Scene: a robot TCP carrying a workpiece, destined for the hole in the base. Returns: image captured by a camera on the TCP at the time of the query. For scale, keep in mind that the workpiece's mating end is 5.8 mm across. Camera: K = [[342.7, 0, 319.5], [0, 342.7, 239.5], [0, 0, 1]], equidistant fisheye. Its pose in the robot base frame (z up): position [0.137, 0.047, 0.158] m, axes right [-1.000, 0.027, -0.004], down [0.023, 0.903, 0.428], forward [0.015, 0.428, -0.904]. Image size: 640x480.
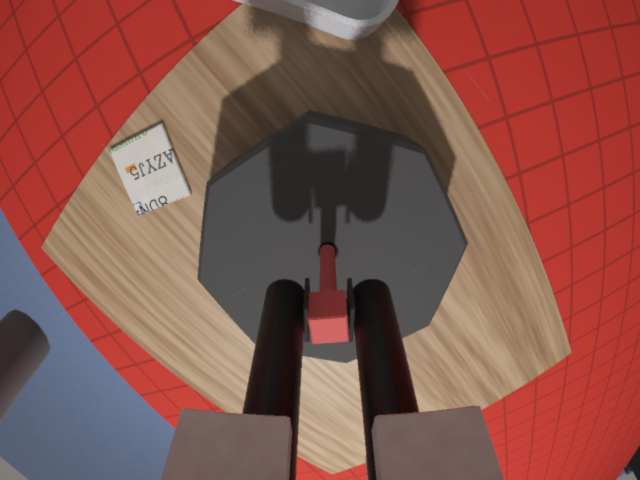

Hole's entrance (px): (328, 251)
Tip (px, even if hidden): (327, 249)
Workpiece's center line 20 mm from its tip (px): (328, 281)
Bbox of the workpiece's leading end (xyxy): [321, 245, 332, 254]
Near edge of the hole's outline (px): (327, 242)
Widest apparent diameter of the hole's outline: 18 px
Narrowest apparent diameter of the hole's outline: 16 px
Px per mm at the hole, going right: 2.5
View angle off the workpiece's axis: 33.3°
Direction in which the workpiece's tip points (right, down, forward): [0.01, -0.52, 0.85]
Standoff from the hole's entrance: 0.4 mm
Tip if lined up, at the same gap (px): (328, 251)
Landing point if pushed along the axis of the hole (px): (327, 249)

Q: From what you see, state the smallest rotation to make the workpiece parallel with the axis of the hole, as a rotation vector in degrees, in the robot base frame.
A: [6, 0, 0]

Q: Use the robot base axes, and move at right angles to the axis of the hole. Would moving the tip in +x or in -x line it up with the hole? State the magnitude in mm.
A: 0.3 mm -x

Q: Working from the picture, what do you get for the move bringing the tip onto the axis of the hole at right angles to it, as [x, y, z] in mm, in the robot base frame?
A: [-0.3, 0.8, 0.0]

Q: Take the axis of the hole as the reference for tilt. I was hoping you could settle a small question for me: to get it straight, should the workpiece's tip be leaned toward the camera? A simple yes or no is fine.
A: No
